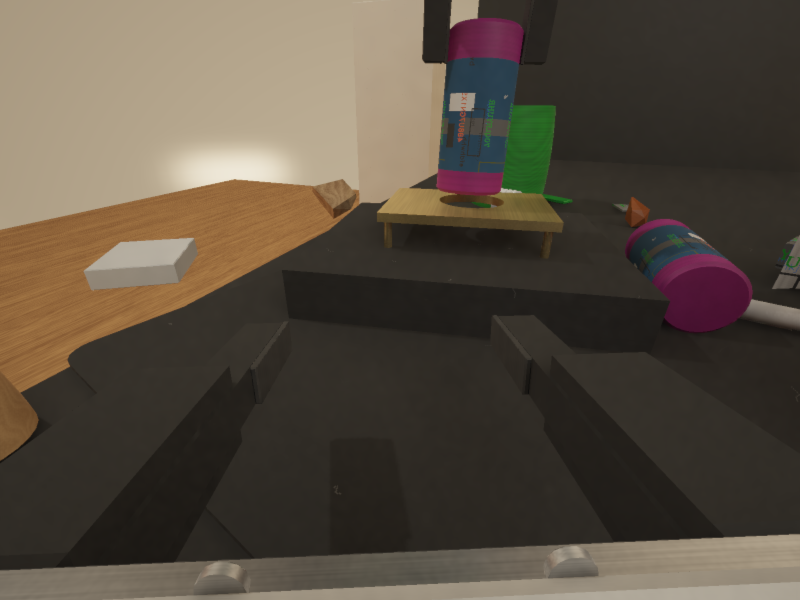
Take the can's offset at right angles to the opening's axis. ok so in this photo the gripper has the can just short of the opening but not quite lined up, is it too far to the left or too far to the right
too far to the left
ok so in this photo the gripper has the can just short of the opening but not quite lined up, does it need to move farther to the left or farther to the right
farther to the right
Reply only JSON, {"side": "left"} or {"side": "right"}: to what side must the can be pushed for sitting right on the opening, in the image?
{"side": "right"}
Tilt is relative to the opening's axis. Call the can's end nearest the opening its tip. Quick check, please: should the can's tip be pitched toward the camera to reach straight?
No
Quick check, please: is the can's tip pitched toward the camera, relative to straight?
Yes
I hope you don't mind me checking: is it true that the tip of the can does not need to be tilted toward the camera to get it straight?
Yes
